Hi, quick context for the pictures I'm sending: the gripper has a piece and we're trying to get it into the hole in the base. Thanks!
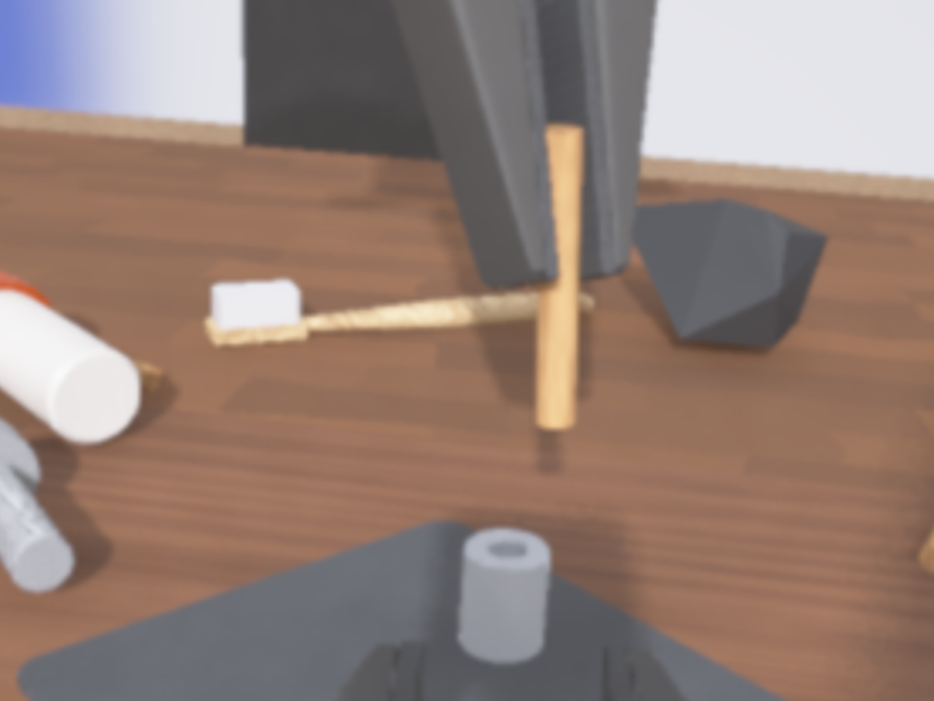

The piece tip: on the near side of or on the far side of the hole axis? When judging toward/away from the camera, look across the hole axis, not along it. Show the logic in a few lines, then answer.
Lower end at (555, 420), hole at (507, 547)
Gap along the axis ≈ 22.8 mm
Pushed straight in, it lands at (543, 559)
Its miss has a component of 8.6 px to the near side
Scale that way ≈ 3.01 px/mm
Offset = 8.6 / 3.01 = 2.9 mm
Answer: near side
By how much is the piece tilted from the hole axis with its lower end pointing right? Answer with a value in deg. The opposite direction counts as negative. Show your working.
Lower end at (555, 420)
30 mm back along its center line: (559, 218)
If it were straight, that would be at (572, 216)
The difference has a component of 13.7 px left
At about 7.36 px/mm, that's 13.7 / 7.36 = 1.9 mm
Its top leans asin(1.9 / 30) = 4° that way, so its lower end points right
Answer: +4
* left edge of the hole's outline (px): (488, 546)
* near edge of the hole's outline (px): (506, 556)
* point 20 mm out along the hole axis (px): (516, 428)
